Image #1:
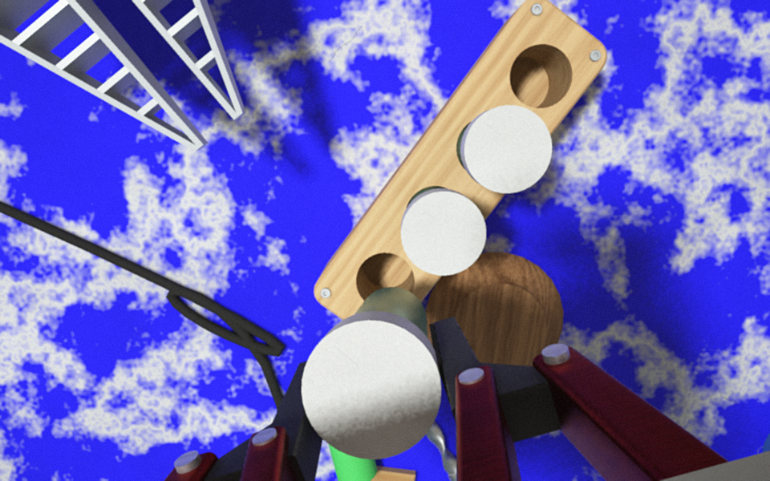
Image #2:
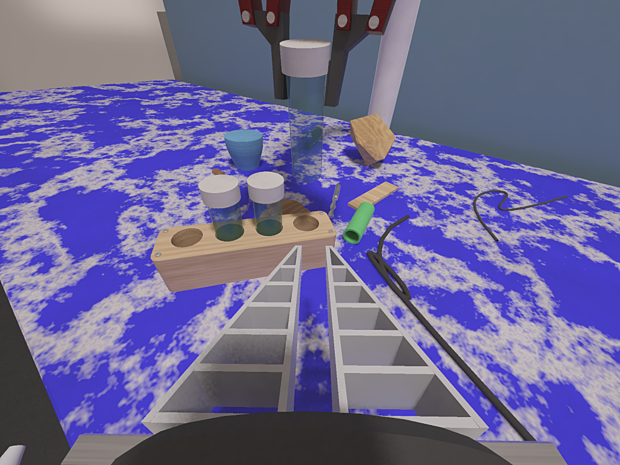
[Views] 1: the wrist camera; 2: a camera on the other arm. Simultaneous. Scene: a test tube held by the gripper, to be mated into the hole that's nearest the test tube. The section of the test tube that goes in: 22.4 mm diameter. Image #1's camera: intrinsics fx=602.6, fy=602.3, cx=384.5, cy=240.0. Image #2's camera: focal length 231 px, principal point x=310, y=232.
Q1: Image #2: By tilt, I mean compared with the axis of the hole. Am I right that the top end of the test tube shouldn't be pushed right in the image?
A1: No
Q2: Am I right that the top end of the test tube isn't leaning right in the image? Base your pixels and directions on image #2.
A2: Yes
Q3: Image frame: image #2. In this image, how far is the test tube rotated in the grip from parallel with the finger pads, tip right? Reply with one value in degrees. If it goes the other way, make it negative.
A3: 0
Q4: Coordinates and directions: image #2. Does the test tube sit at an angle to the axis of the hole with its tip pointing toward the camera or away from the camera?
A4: away
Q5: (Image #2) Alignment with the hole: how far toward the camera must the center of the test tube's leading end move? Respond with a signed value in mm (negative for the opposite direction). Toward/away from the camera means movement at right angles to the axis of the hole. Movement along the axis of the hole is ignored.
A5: 4.1
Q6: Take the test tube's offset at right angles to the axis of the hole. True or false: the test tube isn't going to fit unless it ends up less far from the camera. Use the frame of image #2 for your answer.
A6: True
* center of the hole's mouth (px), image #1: x=385, y=281
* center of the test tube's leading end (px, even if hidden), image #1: x=392, y=320
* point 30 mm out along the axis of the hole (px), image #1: x=383, y=301
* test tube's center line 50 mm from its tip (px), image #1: x=382, y=354
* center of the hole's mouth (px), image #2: x=306, y=222
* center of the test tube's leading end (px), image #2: x=307, y=175
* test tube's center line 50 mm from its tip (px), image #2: x=306, y=106
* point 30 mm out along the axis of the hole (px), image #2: x=307, y=193
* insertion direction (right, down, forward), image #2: [-0.05, 0.76, 0.64]
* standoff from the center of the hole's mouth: 44.3 mm
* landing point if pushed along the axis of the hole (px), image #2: x=305, y=220
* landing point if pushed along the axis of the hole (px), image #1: x=393, y=287
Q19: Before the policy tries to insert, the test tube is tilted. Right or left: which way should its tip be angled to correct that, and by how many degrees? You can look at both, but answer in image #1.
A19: Left, 2 degrees
